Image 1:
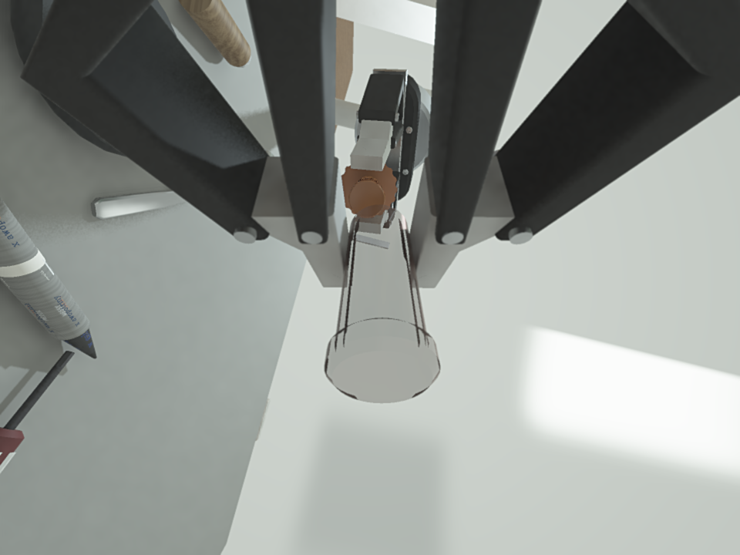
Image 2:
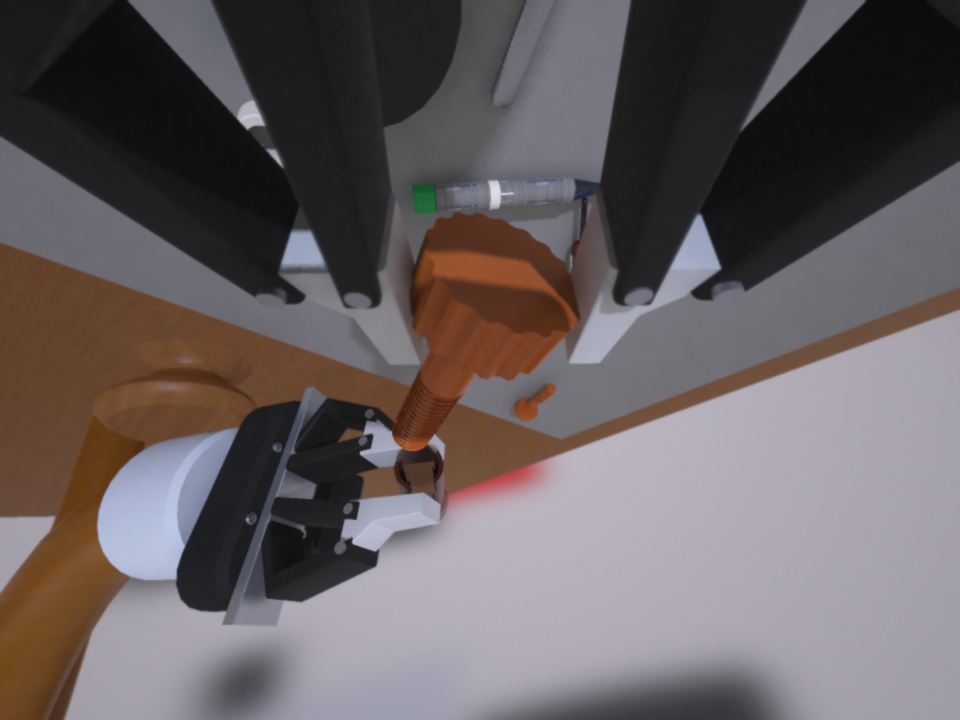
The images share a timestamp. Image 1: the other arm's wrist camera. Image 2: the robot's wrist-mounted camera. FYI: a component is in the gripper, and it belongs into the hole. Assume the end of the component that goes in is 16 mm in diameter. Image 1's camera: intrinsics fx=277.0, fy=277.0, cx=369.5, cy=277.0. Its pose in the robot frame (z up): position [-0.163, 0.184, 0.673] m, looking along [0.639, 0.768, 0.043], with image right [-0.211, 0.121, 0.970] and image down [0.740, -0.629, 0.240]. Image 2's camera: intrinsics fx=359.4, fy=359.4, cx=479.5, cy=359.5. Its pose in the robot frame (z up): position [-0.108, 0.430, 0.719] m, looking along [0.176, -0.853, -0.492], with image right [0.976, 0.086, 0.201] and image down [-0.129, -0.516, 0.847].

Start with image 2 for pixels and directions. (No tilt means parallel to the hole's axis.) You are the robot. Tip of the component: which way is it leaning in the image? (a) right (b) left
b
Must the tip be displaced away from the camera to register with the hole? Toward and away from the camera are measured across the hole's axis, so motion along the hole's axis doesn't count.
no
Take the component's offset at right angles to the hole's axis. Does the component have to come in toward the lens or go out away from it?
in
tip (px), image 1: (366,199)
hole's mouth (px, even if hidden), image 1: (378,231)
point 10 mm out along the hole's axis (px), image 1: (378,218)
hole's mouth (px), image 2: (418,465)
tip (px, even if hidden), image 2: (411,432)
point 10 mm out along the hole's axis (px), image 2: (417,456)
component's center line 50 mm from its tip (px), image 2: (454,360)
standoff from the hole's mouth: 22.4 mm
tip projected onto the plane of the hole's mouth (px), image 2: (415,455)
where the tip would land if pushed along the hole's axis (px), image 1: (365,227)
